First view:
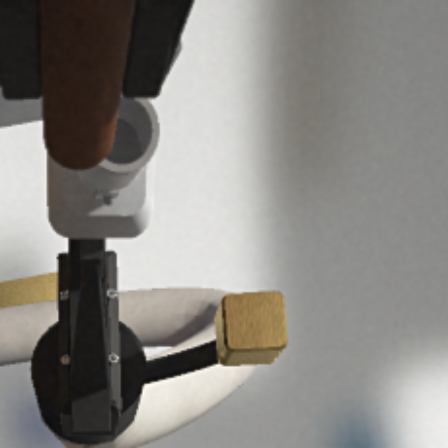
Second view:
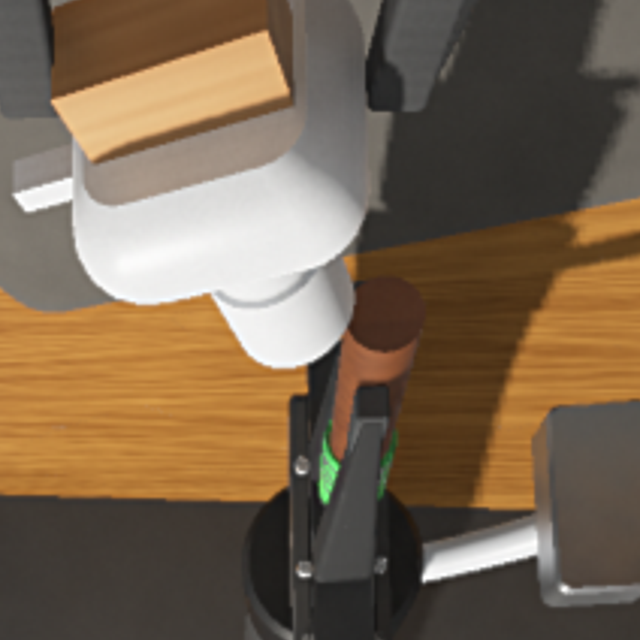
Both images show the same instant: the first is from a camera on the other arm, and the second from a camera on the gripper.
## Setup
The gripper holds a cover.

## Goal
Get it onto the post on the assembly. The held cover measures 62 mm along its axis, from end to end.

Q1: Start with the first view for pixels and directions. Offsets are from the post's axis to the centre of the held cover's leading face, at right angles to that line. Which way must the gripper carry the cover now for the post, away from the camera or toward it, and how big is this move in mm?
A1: Toward the camera, 19.9 mm.
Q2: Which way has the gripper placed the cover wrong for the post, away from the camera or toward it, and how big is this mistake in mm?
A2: Away from the camera, 19.9 mm.
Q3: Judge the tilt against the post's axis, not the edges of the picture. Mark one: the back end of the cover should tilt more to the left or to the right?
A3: right
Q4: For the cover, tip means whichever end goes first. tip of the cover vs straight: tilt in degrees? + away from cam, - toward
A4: -15°
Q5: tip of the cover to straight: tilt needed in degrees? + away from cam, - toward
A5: +15°
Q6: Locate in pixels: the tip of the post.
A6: [78, 134]
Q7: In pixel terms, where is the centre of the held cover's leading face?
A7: [122, 130]
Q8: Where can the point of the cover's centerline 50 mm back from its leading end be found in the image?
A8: [96, 179]
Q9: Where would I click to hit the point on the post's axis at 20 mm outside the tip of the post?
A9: [75, 183]
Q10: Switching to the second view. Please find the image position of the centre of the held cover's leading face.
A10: [294, 310]
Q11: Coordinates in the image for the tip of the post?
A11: [385, 314]
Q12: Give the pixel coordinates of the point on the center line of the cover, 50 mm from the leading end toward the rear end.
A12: [190, 93]
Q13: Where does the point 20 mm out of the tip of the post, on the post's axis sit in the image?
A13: [396, 257]
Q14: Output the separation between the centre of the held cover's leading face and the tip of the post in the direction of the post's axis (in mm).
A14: 28.7 mm
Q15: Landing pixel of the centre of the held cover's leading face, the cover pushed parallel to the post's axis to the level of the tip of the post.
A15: [293, 384]
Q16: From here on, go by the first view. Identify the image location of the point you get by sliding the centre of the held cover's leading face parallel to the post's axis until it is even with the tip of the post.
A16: [136, 49]
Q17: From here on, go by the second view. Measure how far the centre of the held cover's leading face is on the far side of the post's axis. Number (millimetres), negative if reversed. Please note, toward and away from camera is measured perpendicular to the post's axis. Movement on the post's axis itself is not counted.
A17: -15.3
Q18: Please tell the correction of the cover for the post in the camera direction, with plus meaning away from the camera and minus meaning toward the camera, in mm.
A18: +15.3 mm
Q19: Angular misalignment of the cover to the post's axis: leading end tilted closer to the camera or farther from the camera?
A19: closer
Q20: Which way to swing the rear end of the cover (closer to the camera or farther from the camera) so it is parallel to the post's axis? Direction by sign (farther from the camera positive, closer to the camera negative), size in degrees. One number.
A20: -2
